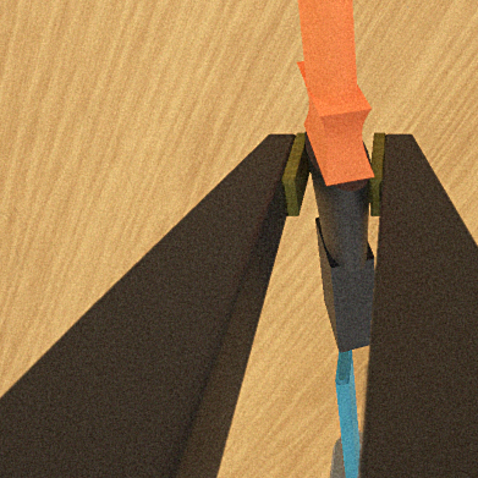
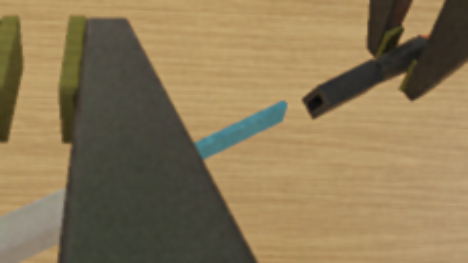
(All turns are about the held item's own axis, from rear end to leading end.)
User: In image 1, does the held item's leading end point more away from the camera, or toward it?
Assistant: Away
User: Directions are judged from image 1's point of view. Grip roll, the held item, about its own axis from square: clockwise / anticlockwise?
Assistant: Anticlockwise
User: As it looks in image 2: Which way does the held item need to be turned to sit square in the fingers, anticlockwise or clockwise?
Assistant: Anticlockwise
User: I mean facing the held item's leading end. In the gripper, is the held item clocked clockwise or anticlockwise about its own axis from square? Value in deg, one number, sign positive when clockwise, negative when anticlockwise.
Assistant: +18
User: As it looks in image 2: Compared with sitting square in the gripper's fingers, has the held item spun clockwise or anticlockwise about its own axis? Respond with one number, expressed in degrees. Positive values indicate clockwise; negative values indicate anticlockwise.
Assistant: +18
